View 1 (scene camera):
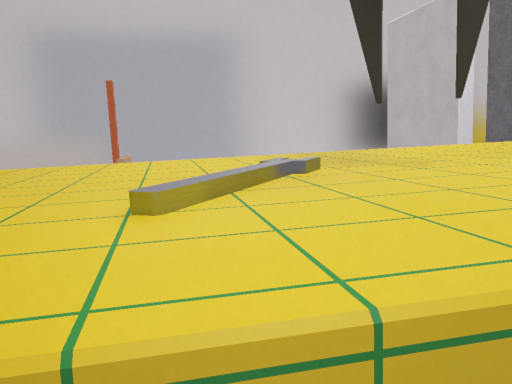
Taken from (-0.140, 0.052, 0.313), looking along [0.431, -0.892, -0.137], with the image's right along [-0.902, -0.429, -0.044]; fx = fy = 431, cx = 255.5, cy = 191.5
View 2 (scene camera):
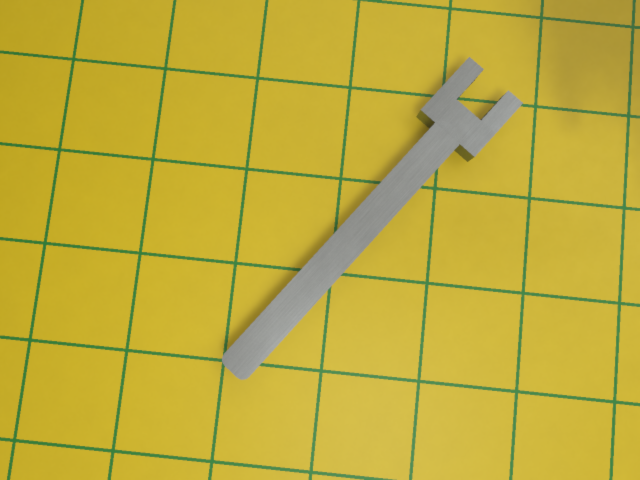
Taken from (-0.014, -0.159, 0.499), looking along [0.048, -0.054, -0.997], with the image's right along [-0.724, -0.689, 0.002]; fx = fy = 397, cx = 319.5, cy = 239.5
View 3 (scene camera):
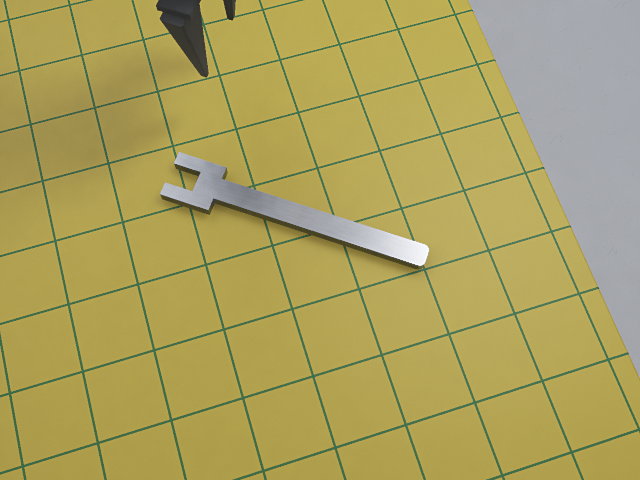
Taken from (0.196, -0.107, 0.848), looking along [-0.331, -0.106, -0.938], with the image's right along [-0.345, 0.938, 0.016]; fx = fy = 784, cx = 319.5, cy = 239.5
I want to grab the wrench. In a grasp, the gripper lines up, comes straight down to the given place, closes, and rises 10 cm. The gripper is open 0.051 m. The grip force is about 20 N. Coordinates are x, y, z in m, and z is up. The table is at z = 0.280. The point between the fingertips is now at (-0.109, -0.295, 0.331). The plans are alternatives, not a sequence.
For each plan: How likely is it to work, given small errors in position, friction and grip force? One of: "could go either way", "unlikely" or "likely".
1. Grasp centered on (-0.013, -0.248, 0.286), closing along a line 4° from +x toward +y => likely
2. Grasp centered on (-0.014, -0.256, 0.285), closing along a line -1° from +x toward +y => could go either way
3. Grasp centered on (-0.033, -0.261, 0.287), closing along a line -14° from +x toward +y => unlikely
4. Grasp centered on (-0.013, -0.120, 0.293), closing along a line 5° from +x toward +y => unlikely
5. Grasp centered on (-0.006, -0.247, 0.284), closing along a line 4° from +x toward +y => likely
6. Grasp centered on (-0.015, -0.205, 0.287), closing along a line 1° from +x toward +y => likely
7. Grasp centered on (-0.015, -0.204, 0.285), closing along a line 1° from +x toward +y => likely
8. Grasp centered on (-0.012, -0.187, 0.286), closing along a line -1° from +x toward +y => likely
